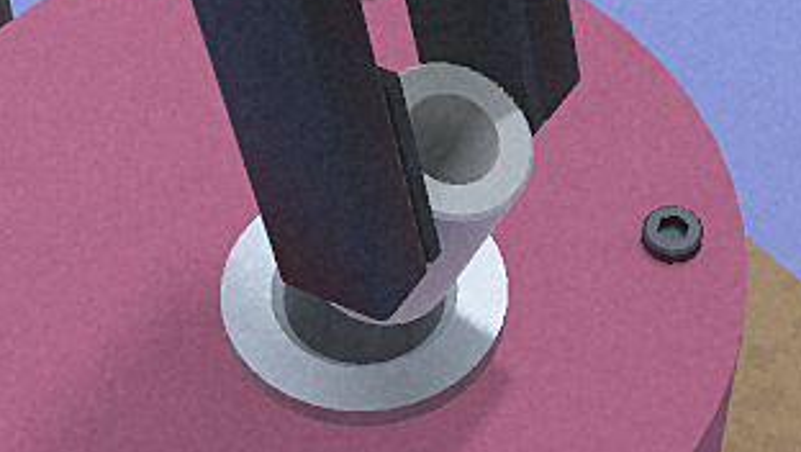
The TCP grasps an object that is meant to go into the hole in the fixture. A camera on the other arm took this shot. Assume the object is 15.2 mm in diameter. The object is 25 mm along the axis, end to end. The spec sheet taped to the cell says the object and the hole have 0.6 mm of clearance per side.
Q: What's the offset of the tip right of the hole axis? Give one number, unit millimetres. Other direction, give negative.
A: 1.7
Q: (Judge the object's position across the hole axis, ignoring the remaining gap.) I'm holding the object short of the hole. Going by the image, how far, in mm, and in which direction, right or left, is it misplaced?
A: 1.7 mm, right
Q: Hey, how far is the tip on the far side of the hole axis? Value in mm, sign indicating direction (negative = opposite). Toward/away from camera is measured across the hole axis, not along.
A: -2.7
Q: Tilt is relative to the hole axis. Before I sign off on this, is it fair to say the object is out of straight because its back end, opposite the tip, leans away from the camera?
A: No
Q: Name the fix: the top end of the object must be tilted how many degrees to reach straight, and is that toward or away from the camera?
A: 13.1 degrees away from the camera
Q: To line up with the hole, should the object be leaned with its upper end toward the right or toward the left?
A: Its upper end should be leaned toward the left.
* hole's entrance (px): [364, 289]
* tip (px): [379, 251]
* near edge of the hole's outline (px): [367, 357]
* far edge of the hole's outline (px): [360, 223]
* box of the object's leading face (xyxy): [302, 179, 455, 324]
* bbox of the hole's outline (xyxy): [282, 223, 445, 357]
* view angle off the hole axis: 35.0 degrees
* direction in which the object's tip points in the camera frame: [-0.29, 0.36, 0.89]
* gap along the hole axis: 10.2 mm
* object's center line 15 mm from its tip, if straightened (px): [374, 154]
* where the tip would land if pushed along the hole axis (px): [382, 310]
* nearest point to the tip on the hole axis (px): [360, 229]
